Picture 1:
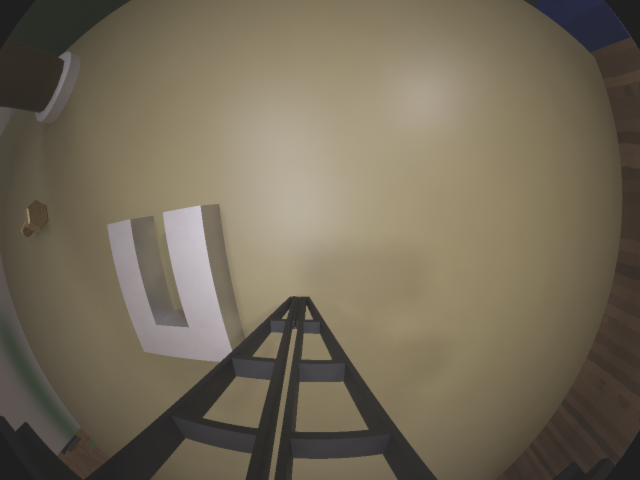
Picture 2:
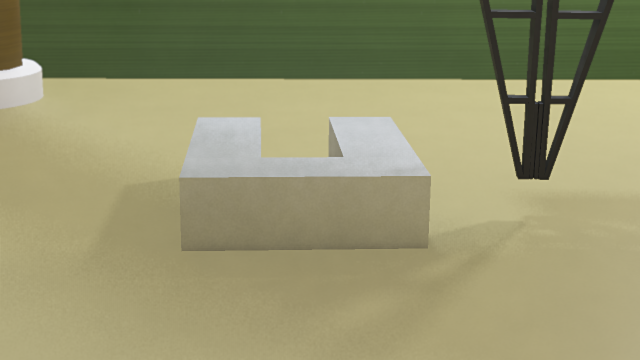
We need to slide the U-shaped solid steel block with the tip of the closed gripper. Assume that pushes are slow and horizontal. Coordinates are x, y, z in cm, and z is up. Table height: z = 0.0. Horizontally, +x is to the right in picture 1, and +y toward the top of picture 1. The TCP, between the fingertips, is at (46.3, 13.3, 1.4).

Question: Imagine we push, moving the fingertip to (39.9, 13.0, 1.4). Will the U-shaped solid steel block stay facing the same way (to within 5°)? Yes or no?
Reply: Yes

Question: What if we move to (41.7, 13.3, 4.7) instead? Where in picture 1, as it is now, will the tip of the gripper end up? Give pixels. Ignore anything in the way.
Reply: (202, 322)

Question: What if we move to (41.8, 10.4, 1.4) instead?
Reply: (233, 335)
